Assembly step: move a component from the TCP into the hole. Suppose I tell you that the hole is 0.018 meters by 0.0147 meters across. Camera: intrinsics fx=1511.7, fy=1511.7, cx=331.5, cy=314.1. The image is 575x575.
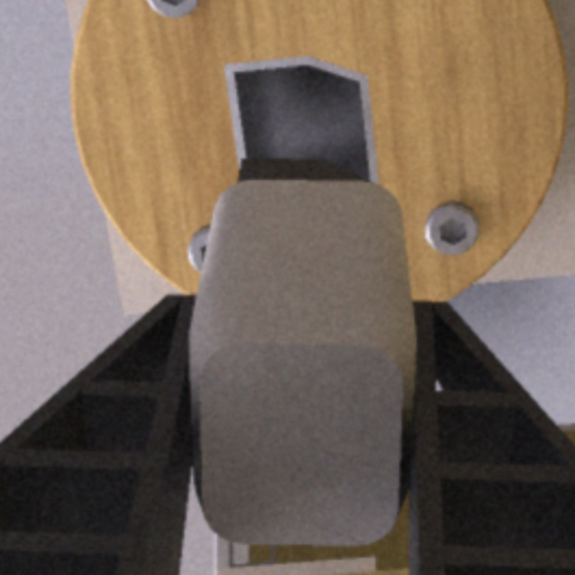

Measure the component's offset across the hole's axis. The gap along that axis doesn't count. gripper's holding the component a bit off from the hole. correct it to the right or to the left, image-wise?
to the left
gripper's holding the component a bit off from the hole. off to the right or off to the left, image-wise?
to the right
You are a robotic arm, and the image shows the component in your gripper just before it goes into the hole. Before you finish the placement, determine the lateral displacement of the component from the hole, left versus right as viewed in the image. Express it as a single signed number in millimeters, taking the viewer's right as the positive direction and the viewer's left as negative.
+2.0 mm
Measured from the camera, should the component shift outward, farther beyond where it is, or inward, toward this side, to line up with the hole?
Inward
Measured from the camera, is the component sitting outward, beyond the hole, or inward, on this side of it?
Outward
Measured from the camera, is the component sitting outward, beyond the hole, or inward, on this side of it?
Outward
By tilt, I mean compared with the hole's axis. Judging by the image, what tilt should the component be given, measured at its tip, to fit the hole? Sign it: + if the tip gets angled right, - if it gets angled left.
2°
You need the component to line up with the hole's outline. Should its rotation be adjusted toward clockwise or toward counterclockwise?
It should be adjusted toward counterclockwise.
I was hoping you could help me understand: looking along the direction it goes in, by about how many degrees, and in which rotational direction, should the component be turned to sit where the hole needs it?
7° counterclockwise
